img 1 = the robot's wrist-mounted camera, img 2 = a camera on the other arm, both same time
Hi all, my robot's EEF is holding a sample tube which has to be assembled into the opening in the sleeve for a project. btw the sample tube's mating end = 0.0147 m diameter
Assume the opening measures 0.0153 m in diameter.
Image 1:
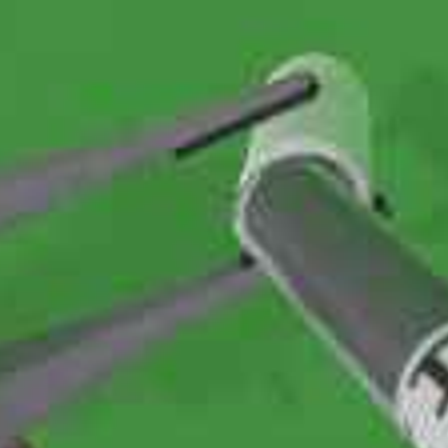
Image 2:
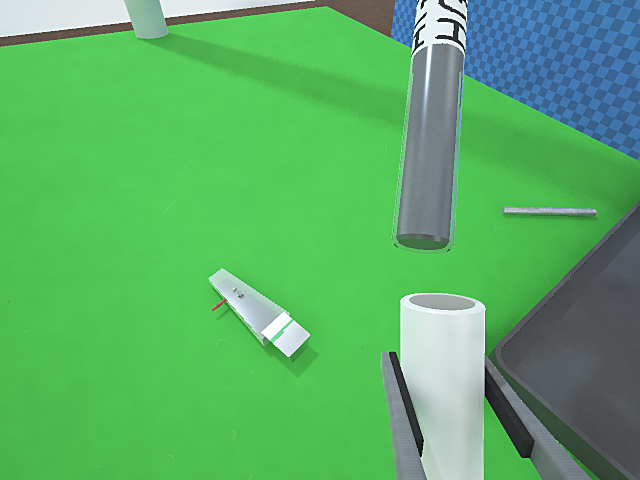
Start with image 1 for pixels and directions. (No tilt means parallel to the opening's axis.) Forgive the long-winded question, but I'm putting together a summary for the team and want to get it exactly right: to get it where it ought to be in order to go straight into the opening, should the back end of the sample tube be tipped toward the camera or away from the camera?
Away

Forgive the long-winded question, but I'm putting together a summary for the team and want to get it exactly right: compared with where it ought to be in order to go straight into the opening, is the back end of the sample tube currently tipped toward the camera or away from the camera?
Toward

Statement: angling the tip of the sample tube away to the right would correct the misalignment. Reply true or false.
true

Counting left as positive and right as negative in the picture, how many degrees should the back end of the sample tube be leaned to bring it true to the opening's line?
21°

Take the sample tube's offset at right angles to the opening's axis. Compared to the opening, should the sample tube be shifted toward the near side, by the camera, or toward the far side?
Toward the far side, 4 mm.
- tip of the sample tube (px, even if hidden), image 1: [285, 207]
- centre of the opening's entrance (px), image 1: [304, 204]
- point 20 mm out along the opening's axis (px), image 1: [299, 256]
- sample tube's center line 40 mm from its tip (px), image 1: [406, 327]
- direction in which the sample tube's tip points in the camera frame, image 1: [-0.33, -0.25, 0.91]
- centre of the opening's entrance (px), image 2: [441, 301]
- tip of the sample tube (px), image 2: [421, 246]
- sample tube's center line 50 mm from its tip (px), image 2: [435, 78]
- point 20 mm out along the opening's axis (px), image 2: [441, 219]
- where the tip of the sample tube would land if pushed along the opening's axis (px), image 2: [421, 301]
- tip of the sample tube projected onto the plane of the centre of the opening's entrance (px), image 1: [290, 176]

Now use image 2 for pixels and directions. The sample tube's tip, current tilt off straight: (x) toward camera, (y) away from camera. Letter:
x
